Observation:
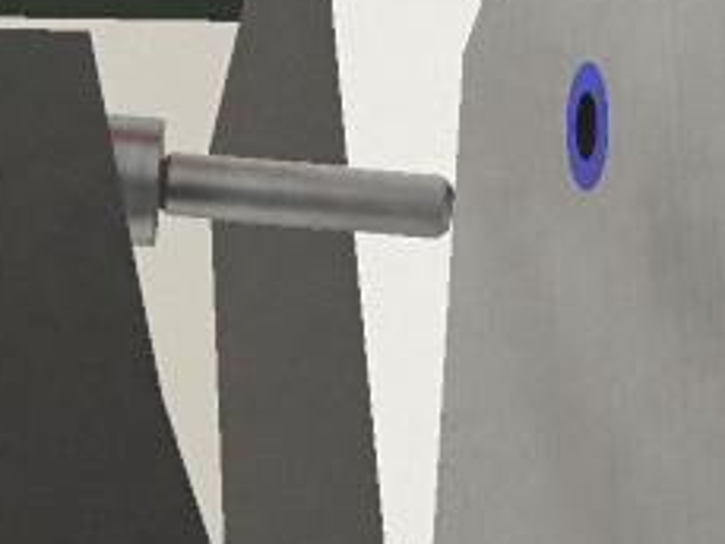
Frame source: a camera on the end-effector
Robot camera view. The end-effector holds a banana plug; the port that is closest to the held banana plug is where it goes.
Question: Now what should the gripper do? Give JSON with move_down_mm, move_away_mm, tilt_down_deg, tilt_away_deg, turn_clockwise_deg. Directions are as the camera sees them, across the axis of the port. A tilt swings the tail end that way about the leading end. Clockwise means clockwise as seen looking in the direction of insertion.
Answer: {"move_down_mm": -5.2, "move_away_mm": -0.1, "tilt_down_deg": 4, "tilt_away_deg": -7, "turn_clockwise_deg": 0}
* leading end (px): [450, 208]
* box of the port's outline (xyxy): [576, 91, 598, 161]
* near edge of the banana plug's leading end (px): [453, 208]
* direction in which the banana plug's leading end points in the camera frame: [0.99, 0.08, -0.10]
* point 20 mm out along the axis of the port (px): [264, 121]
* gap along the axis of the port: 8.4 mm
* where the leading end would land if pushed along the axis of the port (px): [585, 210]
